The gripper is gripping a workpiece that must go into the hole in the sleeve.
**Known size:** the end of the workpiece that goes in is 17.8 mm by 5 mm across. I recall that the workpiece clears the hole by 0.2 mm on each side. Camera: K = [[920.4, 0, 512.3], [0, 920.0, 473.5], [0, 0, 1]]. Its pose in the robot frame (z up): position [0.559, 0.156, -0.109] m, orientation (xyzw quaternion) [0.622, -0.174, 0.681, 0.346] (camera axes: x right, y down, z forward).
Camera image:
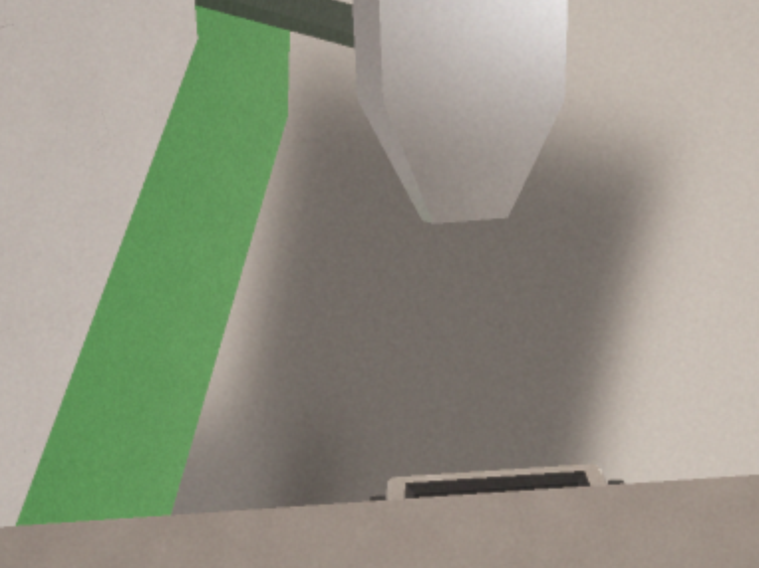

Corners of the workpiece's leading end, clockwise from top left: (422, 220), (495, 214), (507, 217), (433, 223)
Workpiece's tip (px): (465, 219)
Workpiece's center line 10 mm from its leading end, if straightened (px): (459, 101)
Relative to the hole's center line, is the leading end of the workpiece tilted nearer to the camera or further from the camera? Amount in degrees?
1° nearer
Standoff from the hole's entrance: 29.4 mm
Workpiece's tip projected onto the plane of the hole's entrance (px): (479, 505)
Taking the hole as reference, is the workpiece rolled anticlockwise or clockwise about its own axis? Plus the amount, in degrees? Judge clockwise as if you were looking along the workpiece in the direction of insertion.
27° anticlockwise
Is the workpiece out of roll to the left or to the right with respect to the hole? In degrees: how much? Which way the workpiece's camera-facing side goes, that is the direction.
27° right
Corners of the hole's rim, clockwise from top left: (414, 485), (577, 474), (585, 496), (413, 508)
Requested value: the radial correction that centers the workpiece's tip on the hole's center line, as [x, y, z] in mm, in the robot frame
[3.3, -0.5, 2.0]
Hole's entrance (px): (498, 490)
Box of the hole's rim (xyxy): [413, 474, 585, 508]
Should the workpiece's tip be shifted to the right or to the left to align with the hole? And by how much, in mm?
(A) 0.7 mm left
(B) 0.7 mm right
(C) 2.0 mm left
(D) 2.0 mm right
D
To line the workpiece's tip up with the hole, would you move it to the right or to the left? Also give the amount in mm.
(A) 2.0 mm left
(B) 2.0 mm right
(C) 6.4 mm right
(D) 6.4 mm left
B
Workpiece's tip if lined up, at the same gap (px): (486, 212)
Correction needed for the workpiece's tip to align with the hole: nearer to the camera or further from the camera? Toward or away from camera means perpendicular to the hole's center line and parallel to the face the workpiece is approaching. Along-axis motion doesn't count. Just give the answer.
Further
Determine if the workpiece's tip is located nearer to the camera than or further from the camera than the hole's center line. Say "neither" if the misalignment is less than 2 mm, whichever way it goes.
Nearer
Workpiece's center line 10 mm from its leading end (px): (464, 101)
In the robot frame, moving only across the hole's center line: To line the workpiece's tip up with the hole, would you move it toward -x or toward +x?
+x
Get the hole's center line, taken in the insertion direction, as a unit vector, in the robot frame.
[-0.32, -0.91, 0.27]
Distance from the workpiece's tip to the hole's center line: 3.9 mm
